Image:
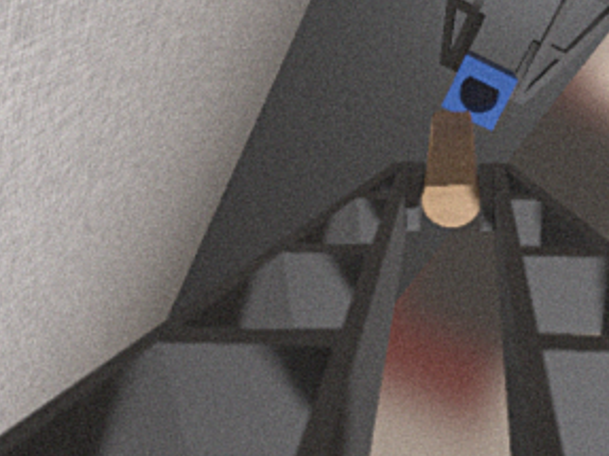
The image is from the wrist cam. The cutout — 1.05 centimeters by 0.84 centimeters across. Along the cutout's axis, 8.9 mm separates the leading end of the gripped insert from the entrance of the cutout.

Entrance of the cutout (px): (479, 93)
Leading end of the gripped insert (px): (452, 122)
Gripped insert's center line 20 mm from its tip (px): (451, 151)
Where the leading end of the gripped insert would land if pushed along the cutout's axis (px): (454, 116)
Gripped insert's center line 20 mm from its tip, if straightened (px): (446, 138)

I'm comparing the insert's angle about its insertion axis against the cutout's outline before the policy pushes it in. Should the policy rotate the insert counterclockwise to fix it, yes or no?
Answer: No.

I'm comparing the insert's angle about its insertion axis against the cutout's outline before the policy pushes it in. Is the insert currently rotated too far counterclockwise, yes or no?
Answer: Yes.

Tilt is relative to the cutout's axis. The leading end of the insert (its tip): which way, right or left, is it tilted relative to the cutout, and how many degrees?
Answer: Left, 4°

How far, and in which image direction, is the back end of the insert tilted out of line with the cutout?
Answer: 4° to the right

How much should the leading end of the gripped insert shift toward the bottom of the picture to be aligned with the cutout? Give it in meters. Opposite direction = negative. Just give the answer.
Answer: -0.0061

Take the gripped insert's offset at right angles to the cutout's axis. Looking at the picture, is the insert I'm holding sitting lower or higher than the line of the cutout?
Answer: lower

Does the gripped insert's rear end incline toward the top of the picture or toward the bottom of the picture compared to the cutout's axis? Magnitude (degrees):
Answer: 8° down

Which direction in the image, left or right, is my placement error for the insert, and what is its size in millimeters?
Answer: Left, 6.4 mm

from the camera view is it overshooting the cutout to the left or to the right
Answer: to the left
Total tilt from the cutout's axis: 9°
